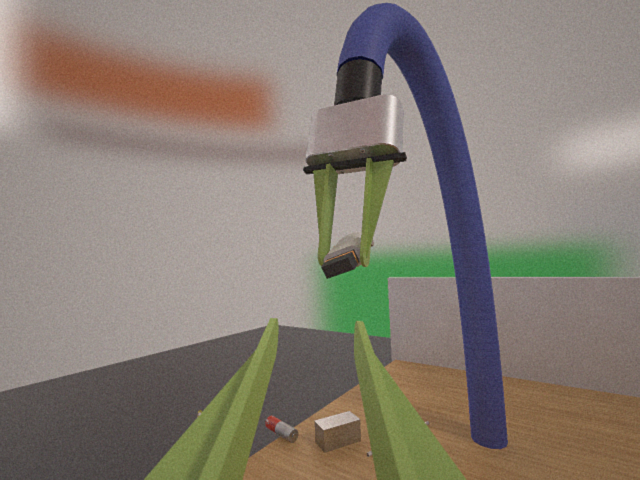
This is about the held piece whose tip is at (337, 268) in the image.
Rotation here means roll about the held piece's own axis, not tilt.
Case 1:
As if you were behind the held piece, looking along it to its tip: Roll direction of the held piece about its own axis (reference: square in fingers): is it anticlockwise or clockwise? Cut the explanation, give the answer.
clockwise
